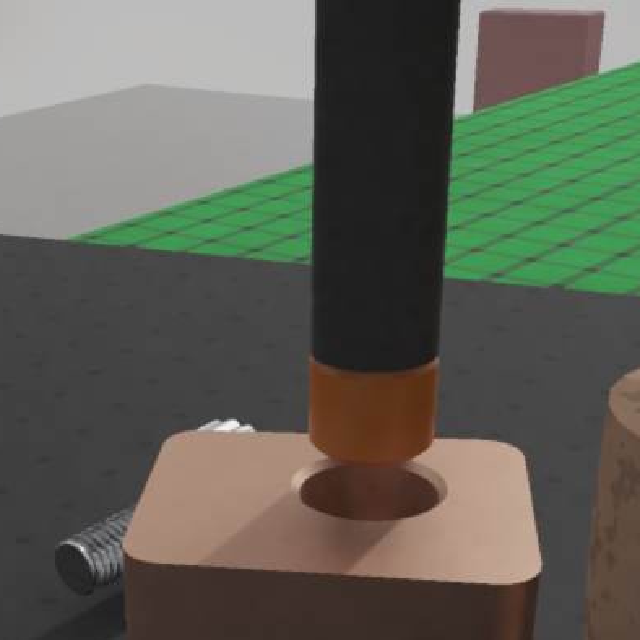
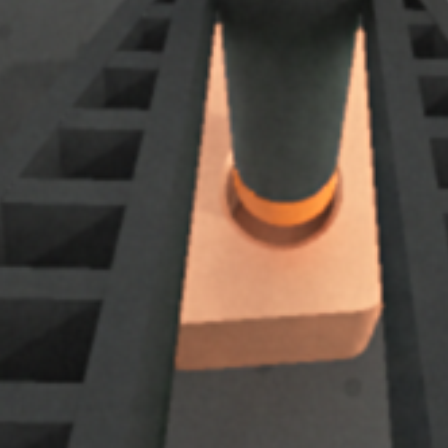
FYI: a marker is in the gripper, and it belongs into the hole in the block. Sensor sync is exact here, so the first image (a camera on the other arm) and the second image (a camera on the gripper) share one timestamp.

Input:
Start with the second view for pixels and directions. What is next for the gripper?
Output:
It's lined up and straight, so guide it straight in.
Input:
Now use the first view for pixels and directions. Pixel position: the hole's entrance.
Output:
(368, 485)
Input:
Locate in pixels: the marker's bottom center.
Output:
(370, 443)
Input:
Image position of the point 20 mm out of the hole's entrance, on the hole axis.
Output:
(374, 335)
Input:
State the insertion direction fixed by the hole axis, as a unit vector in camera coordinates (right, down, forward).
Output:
[0.07, 0.90, 0.44]
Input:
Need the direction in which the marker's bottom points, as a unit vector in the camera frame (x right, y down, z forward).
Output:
[0.07, 0.90, 0.44]
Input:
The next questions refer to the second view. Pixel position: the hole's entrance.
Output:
(281, 188)
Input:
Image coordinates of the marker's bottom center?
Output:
(285, 177)
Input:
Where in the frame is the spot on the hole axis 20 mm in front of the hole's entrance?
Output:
(281, 146)
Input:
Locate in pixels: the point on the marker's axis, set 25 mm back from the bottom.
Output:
(286, 121)
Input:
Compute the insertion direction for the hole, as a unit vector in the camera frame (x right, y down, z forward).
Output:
[-0.02, 0.45, 0.89]
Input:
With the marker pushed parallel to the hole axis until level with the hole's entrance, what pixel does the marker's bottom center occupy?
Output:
(284, 187)
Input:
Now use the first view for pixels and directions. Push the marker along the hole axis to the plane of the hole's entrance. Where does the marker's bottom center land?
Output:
(368, 483)
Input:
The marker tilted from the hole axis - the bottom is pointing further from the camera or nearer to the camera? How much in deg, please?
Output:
0.0°
